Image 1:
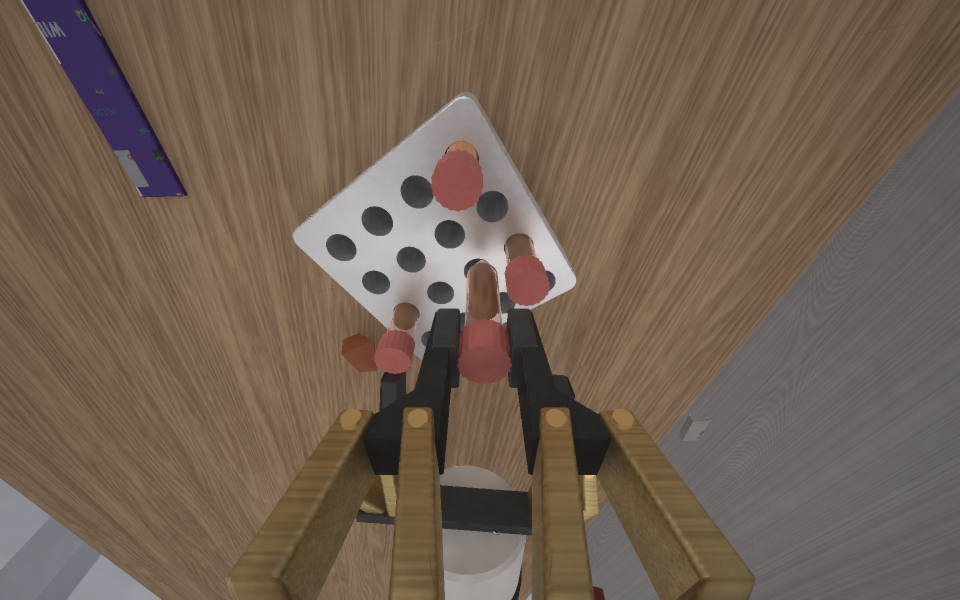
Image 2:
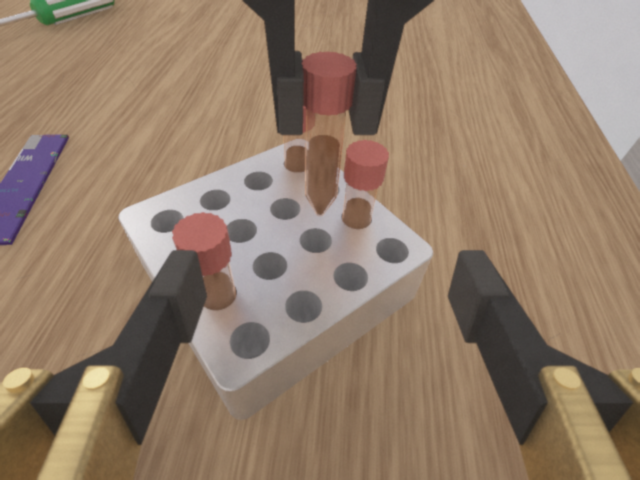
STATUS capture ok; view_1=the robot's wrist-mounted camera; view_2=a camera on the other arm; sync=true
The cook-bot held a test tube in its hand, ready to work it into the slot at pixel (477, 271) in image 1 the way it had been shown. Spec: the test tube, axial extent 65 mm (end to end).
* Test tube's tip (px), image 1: (482, 263)
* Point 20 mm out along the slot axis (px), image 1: (477, 293)
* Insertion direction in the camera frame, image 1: [0.00, -0.58, 0.81]
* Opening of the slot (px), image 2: (315, 240)
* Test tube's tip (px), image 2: (319, 213)
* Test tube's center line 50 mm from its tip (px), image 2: (326, 108)
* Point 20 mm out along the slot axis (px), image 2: (317, 207)
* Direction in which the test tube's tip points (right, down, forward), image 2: [-0.05, 0.63, 0.77]
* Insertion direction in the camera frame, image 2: [-0.05, 0.63, 0.77]
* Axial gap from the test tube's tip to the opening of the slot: 7.5 mm
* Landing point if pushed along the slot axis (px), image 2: (319, 225)
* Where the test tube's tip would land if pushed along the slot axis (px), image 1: (481, 255)

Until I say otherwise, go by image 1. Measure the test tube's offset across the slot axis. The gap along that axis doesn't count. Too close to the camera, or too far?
Too close.

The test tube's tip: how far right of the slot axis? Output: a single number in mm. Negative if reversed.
2.1
